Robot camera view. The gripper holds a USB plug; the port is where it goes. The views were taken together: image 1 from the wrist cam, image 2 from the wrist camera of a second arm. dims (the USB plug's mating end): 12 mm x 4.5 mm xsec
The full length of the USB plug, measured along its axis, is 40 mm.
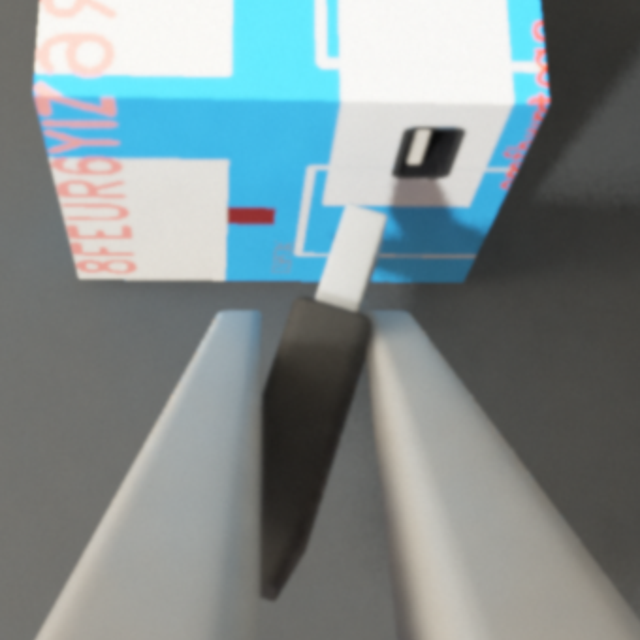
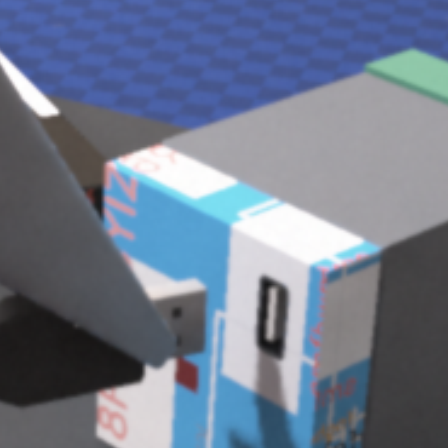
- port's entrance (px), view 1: (427, 153)
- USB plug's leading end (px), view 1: (364, 228)
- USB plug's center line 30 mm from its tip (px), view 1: (278, 492)
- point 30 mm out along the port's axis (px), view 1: (440, 416)
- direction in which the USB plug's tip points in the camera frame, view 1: [0.31, -0.86, 0.41]
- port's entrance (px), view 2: (272, 317)
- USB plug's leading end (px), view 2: (201, 315)
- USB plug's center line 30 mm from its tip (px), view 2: (34, 348)
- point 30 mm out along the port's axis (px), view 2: (140, 374)
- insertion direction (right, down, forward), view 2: [0.74, -0.30, 0.61]
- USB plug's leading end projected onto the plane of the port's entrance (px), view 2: (240, 298)
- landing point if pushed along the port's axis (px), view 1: (361, 150)

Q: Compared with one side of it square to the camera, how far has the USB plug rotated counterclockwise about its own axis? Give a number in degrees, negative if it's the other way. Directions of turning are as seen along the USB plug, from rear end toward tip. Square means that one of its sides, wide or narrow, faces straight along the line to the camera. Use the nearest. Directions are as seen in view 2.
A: -30

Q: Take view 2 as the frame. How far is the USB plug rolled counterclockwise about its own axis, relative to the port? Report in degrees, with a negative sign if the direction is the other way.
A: 2

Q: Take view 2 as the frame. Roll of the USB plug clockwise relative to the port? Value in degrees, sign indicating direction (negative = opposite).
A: -2

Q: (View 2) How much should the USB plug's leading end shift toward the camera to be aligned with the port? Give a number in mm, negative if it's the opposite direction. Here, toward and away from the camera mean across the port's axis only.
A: 6

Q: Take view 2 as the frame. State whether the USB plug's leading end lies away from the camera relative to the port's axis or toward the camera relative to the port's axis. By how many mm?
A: away, 6 mm

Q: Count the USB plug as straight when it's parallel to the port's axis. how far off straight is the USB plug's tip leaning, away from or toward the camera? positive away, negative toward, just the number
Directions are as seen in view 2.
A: -15°

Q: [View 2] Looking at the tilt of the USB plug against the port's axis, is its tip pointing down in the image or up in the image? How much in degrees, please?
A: down, 11°

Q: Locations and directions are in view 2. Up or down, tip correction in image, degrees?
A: Up 11°
